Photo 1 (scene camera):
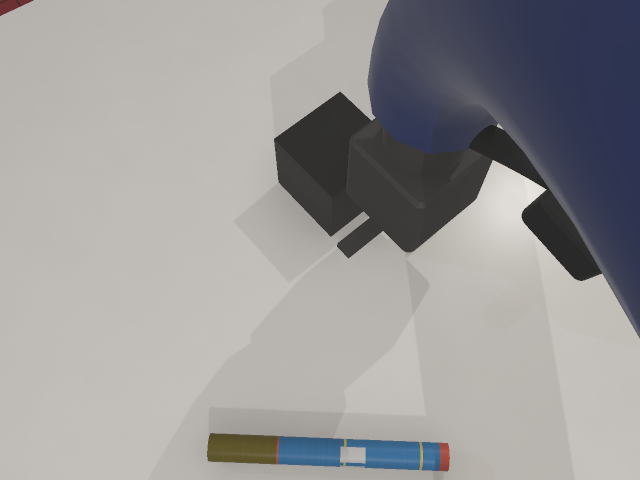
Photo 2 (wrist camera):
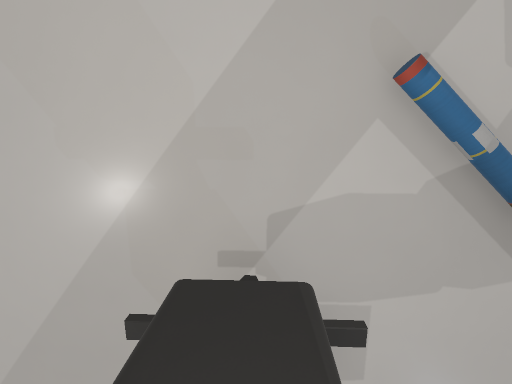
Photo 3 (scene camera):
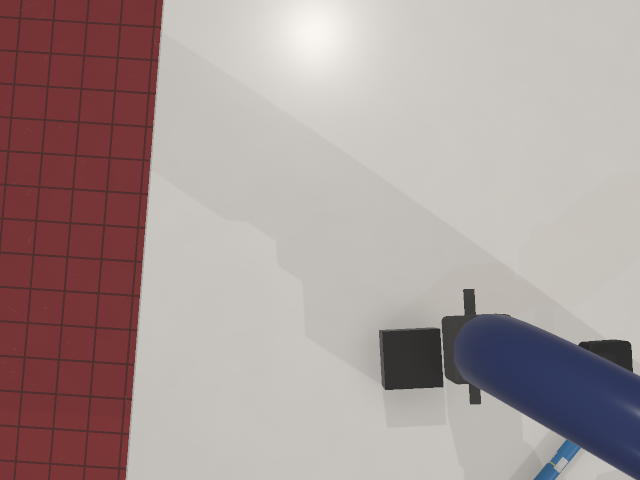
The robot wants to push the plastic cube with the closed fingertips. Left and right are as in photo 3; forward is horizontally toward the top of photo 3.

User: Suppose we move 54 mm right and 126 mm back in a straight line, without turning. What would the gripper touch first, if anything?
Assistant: Nothing
